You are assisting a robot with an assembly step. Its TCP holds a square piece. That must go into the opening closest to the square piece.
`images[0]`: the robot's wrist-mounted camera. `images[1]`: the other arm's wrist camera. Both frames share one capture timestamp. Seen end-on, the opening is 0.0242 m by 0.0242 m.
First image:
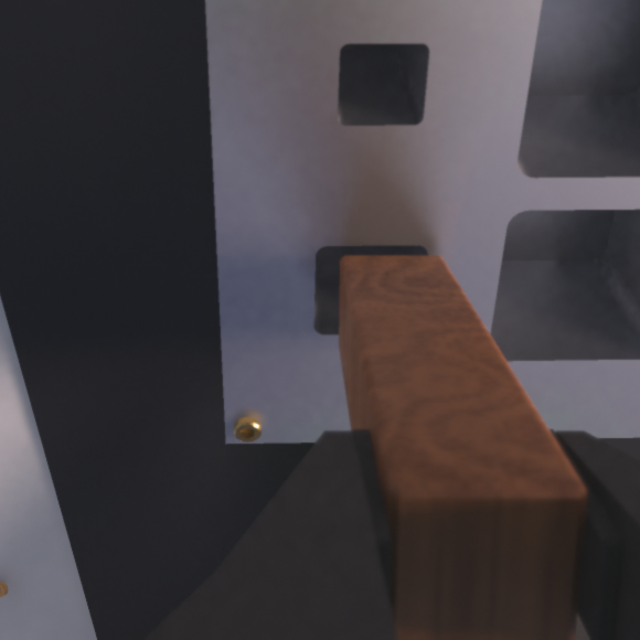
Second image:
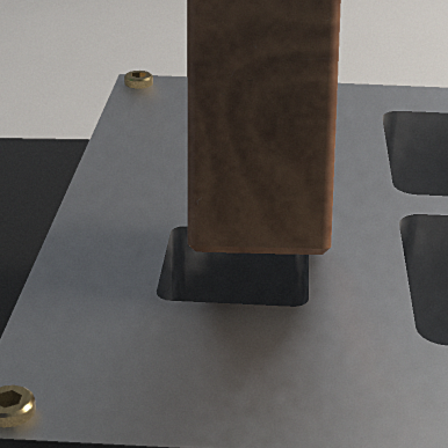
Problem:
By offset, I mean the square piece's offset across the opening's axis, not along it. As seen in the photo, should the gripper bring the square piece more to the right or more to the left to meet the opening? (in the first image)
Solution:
It should bring it more to the left.
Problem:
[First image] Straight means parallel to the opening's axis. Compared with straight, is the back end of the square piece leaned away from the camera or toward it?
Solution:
Toward the camera
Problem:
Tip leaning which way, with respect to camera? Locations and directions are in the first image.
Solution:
Away from the camera.
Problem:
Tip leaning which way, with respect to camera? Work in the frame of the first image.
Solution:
Away from the camera.
